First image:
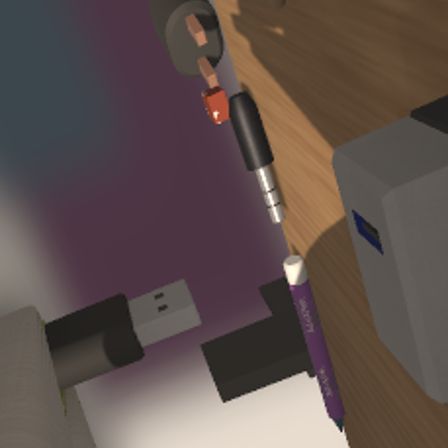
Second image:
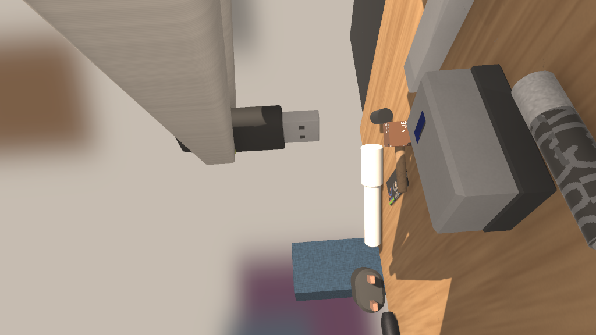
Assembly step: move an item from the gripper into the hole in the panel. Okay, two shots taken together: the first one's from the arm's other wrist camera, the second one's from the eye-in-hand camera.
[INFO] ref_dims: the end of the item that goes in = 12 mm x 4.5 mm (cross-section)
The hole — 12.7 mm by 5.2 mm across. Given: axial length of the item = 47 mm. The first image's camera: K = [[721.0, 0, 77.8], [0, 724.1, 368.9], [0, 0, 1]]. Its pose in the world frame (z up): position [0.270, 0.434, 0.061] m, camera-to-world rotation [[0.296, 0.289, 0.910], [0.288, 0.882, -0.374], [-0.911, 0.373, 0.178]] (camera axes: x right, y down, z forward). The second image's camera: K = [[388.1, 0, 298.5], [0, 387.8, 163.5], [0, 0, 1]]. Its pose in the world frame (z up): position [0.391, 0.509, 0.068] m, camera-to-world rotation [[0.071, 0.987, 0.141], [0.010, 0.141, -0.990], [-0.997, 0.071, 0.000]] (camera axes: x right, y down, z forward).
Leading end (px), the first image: (193, 300)
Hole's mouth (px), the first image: (367, 231)
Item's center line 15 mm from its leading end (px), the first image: (119, 329)
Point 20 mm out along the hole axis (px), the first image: (264, 274)
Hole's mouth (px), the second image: (419, 127)
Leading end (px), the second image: (318, 125)
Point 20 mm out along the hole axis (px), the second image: (360, 131)
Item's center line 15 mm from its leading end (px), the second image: (274, 128)
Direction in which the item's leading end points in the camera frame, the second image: [1.00, -0.06, -0.01]
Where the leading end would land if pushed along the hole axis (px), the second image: (420, 118)
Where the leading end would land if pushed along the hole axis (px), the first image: (370, 226)
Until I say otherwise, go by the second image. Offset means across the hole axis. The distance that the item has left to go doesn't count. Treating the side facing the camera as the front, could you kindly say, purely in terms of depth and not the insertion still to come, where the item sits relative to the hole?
In front of it
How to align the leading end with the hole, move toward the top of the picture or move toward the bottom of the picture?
Down
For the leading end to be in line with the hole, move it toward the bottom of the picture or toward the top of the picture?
Down
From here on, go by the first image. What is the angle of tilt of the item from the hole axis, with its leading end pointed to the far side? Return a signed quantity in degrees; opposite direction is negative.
0
